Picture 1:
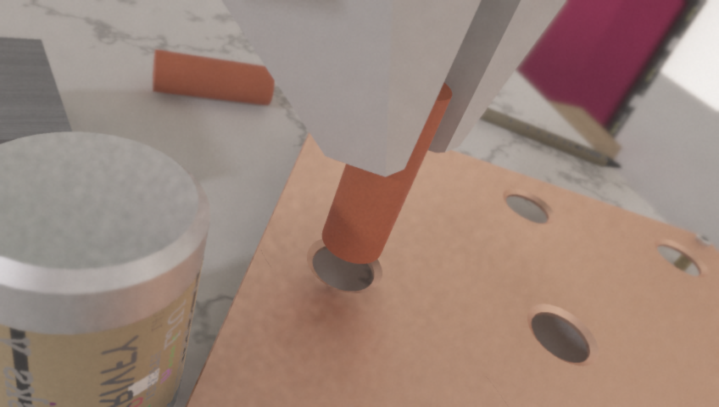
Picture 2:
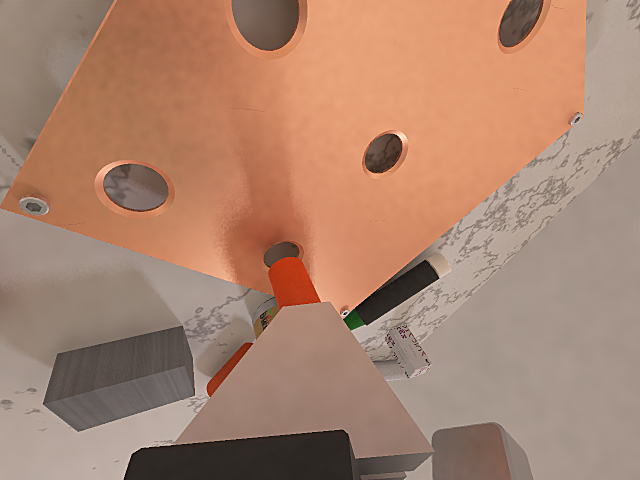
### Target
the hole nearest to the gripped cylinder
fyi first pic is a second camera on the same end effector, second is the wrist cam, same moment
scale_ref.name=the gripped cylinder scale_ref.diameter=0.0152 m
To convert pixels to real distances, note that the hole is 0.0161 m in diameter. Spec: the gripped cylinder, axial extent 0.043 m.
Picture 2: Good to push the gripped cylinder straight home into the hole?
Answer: Yes. It's lined up and straight, so guide it straight in.
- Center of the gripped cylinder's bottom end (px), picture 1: (352, 241)
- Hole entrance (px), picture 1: (345, 263)
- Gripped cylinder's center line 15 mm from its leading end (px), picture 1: (371, 192)
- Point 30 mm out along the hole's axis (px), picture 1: (384, 165)
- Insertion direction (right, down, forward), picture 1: [-0.30, 0.77, 0.56]
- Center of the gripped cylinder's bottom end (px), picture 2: (286, 270)
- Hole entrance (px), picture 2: (282, 257)
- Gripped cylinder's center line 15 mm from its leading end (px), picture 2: (297, 298)
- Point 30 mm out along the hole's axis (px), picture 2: (305, 315)
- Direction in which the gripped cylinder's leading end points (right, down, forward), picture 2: [-0.36, -0.64, 0.67]
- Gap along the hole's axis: 7.2 mm
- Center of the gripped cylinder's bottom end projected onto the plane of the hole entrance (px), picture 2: (281, 258)
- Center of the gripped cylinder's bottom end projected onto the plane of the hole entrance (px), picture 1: (343, 262)
